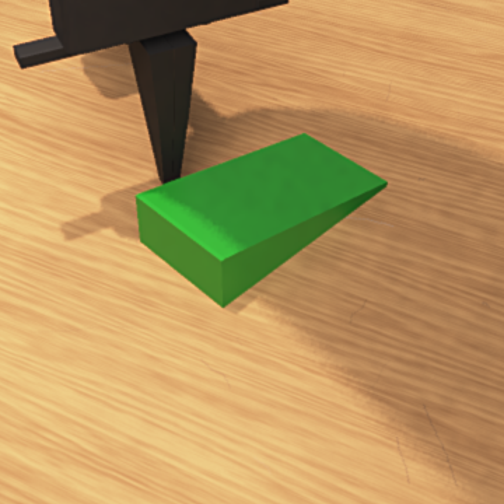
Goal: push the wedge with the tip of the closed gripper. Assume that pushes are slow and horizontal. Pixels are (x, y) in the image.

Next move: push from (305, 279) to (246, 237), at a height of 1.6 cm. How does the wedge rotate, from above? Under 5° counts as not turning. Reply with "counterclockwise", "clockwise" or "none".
clockwise
